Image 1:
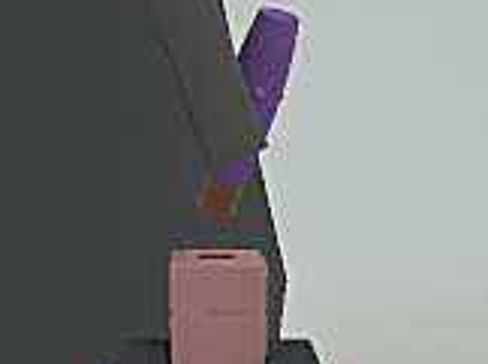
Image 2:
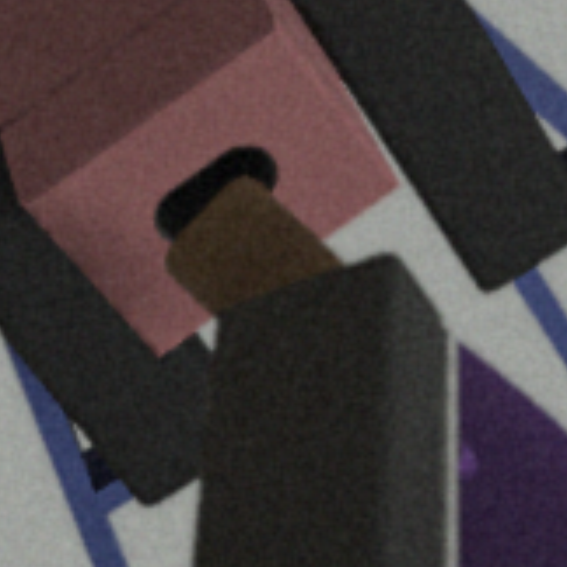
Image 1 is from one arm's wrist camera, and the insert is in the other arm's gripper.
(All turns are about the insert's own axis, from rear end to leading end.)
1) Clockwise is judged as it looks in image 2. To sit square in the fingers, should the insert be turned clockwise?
Yes

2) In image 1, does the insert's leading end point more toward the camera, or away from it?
Away
